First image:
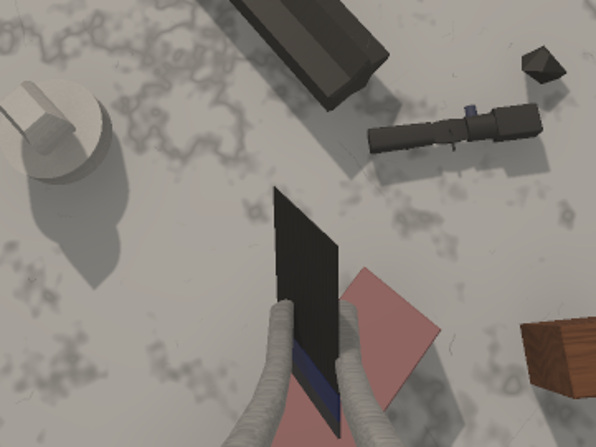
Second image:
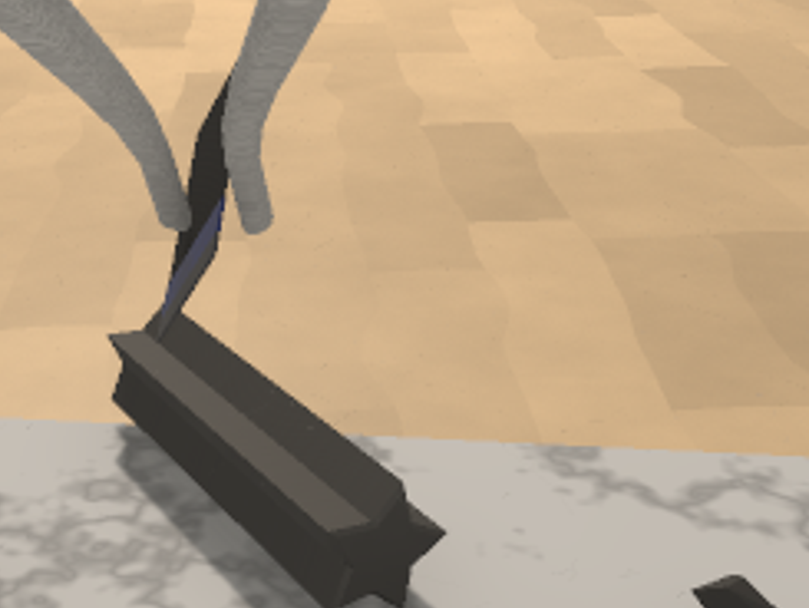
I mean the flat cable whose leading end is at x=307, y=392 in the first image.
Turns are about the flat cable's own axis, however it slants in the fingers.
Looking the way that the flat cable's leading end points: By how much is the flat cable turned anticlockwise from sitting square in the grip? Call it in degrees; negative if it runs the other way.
+26.9
